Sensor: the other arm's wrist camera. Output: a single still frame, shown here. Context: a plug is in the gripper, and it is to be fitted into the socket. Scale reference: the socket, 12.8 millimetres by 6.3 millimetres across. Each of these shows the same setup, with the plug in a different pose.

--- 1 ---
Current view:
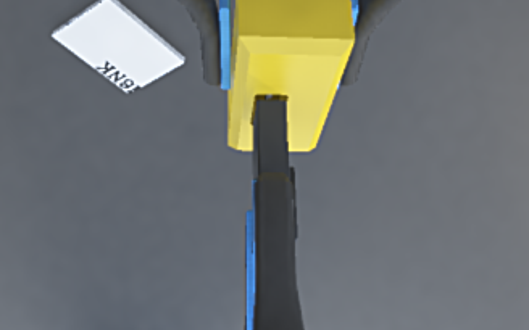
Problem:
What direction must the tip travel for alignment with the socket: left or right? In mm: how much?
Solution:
0 mm
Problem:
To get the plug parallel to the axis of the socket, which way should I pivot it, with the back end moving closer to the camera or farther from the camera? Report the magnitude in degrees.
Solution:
0°
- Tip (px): (268, 114)
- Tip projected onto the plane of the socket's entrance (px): (268, 110)

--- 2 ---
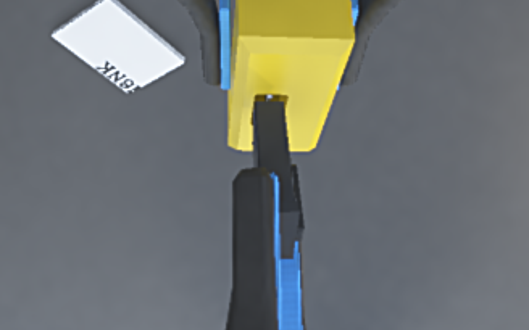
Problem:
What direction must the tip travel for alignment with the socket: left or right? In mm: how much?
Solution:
0 mm
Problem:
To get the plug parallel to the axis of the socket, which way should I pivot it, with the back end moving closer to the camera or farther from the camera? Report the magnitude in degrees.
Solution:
16° farther
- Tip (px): (267, 122)
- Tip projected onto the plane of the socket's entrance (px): (267, 106)

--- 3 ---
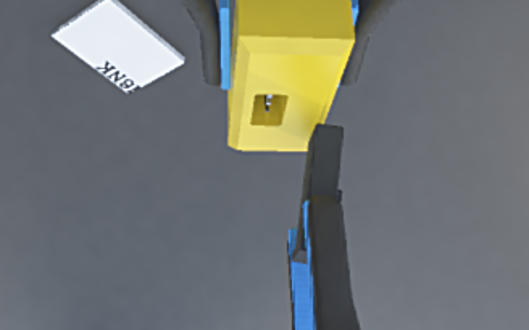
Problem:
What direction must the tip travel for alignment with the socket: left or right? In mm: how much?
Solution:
11 mm left
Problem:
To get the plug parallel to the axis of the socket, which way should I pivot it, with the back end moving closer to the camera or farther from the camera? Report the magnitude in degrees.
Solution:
5° closer
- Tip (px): (325, 134)
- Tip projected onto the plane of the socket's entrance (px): (325, 129)

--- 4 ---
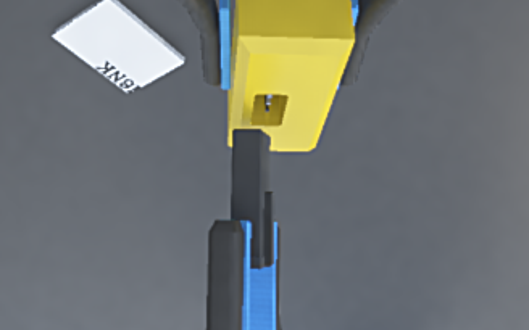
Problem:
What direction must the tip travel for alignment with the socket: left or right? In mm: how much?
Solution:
3 mm right
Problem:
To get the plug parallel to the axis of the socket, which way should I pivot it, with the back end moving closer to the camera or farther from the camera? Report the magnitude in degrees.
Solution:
19° closer
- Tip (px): (252, 132)
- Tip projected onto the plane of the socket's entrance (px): (252, 116)

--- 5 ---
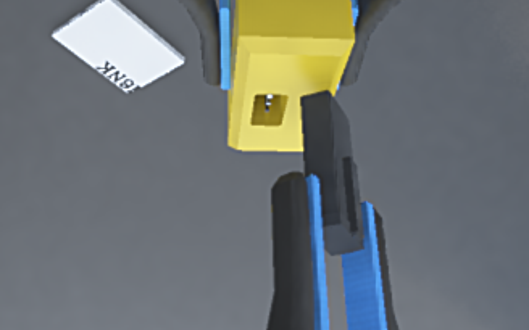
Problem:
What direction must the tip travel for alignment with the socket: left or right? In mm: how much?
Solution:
10 mm left
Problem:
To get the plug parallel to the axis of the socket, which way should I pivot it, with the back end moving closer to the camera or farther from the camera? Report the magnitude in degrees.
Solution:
3° farther
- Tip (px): (325, 108)
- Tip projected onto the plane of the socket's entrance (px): (324, 93)

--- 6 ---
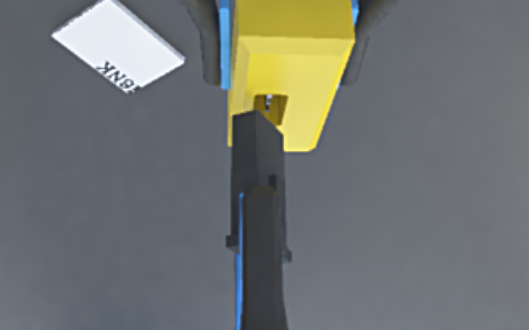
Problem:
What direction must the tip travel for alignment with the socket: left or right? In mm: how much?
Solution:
2 mm right
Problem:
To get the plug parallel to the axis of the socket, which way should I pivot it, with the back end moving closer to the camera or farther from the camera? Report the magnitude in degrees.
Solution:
1° closer
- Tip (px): (258, 124)
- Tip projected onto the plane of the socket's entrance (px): (258, 110)

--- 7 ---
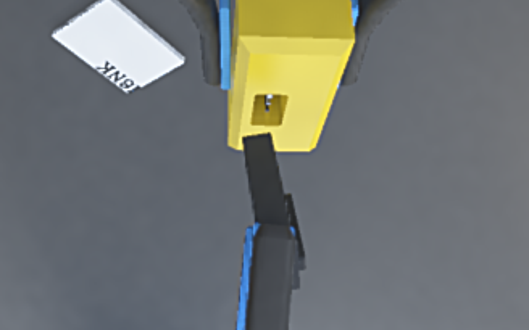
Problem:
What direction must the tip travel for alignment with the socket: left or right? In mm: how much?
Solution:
2 mm right
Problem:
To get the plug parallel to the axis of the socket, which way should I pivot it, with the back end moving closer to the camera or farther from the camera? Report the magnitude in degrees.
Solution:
19° farther
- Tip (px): (258, 155)
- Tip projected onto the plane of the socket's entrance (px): (257, 115)

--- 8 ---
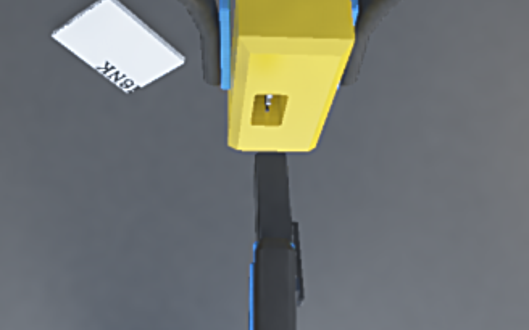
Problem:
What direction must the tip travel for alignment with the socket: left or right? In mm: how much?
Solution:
0 mm
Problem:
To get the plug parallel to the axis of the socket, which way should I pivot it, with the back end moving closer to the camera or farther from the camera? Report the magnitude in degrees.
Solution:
5° farther
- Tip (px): (269, 167)
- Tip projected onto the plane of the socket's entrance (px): (267, 110)
